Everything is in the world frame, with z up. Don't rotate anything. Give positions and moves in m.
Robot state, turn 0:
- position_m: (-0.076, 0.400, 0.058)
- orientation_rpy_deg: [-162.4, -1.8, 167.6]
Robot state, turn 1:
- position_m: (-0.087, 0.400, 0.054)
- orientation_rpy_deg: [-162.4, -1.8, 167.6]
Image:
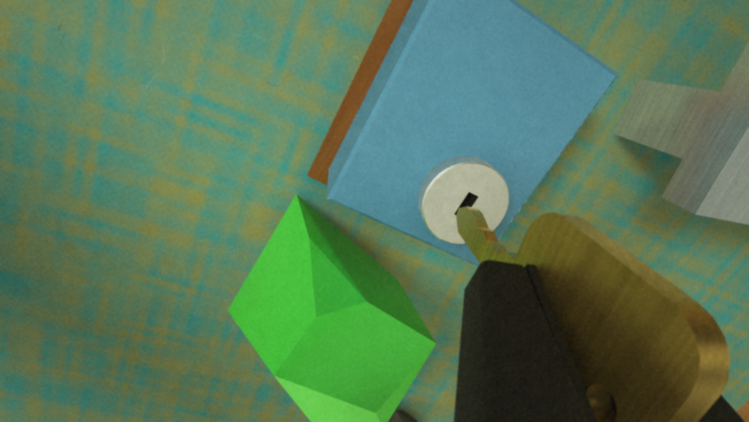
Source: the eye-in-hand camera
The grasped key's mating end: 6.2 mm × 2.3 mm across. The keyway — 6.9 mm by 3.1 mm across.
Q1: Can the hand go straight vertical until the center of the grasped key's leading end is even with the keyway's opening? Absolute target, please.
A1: (-0.087, 0.400, 0.038)
